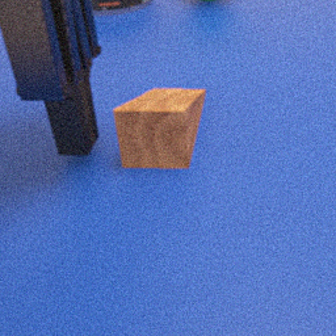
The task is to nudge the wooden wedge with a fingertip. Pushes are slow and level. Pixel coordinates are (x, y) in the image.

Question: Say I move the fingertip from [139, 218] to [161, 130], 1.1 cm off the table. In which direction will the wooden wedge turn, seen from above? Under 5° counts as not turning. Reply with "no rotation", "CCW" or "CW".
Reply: no rotation
